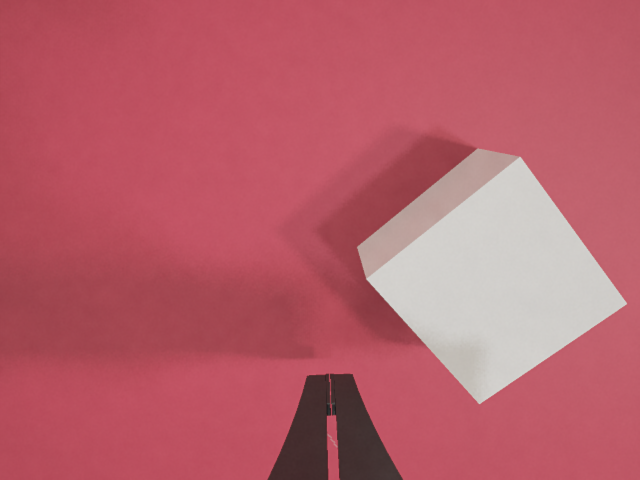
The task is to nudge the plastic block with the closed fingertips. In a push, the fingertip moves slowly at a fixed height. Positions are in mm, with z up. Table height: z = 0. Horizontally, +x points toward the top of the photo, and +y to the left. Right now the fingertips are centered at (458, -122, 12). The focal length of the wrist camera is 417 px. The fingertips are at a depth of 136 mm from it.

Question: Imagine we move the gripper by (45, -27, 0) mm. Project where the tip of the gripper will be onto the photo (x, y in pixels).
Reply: (422, 247)

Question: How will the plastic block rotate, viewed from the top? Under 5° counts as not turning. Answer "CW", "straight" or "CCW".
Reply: CW
